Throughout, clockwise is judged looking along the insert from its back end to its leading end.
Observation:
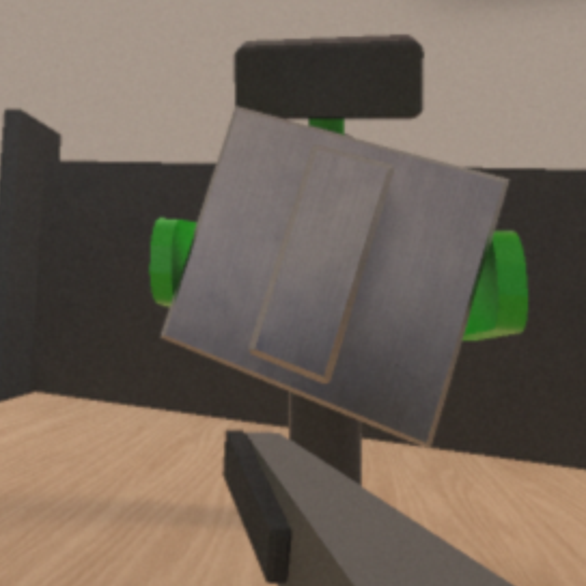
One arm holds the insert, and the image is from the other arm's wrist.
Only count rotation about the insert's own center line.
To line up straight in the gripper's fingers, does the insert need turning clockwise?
Yes
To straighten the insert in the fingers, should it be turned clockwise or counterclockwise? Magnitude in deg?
Clockwise, 17.0 degrees
